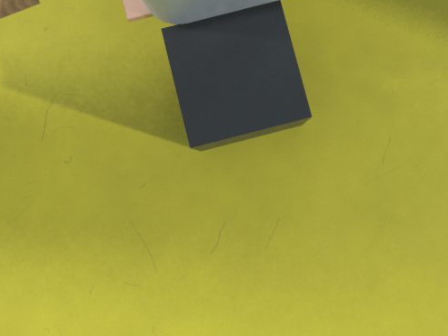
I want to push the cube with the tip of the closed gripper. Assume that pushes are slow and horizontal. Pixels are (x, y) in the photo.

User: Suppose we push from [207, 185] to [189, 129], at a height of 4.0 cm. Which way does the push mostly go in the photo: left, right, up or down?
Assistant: up

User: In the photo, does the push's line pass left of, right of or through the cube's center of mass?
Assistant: Left of it

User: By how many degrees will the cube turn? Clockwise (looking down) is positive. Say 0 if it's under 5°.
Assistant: 12
